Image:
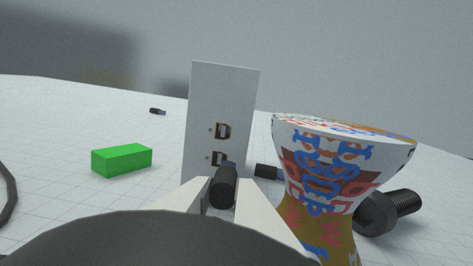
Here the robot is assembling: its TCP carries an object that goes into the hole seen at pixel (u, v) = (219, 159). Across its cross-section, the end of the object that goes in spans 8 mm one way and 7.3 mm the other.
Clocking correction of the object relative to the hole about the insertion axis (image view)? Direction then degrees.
CW 6.6 deg
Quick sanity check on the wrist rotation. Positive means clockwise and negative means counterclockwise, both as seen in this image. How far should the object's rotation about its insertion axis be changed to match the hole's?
6.6°
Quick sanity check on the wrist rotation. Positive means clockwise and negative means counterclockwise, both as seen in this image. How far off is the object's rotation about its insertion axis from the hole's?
-6.6°
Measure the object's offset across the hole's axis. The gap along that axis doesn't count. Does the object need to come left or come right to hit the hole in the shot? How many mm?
Left, 6.3 mm
